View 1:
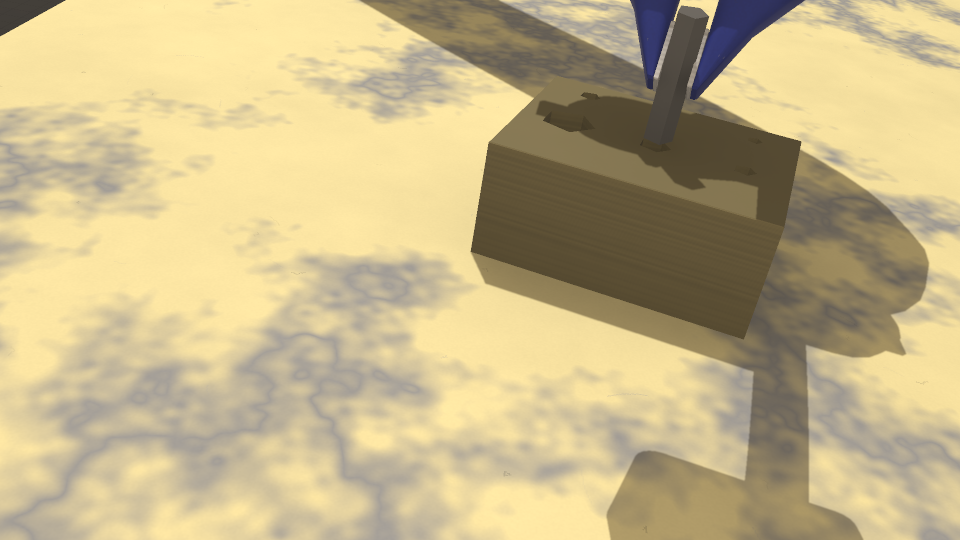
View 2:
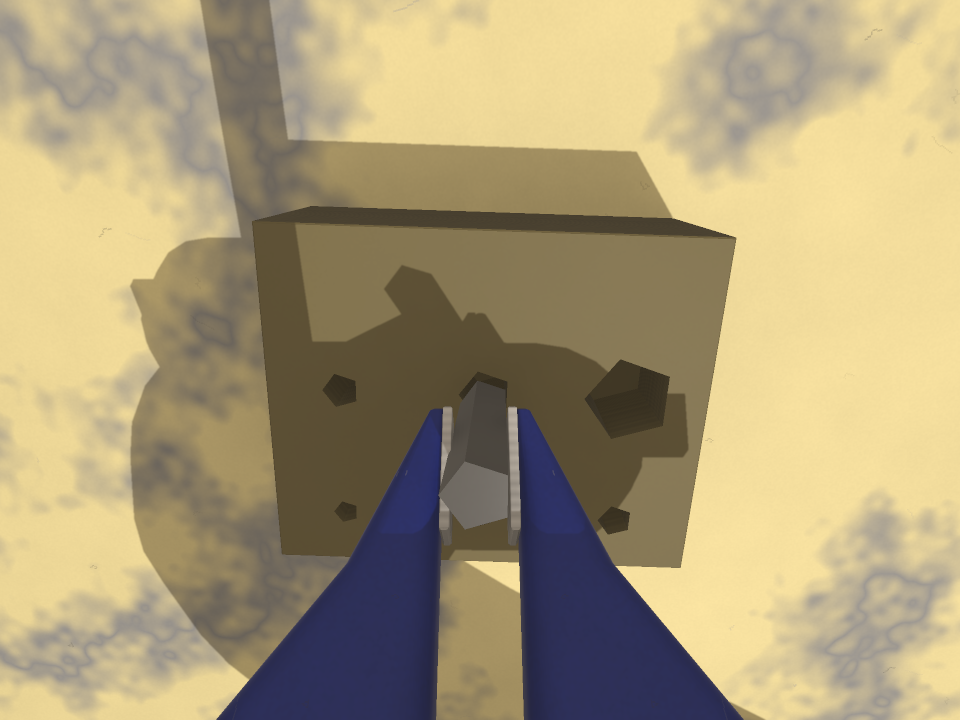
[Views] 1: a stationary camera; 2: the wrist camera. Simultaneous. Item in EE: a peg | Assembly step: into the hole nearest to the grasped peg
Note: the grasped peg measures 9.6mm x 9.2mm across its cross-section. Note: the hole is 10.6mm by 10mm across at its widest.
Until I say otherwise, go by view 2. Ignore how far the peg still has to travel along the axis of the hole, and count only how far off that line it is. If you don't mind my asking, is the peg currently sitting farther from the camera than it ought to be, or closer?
farther

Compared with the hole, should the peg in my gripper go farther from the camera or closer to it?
It should go closer to the camera.

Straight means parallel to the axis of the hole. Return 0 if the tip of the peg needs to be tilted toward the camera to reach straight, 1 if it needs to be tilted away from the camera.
0

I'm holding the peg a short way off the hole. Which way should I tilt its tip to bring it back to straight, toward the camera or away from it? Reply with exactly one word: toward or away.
toward
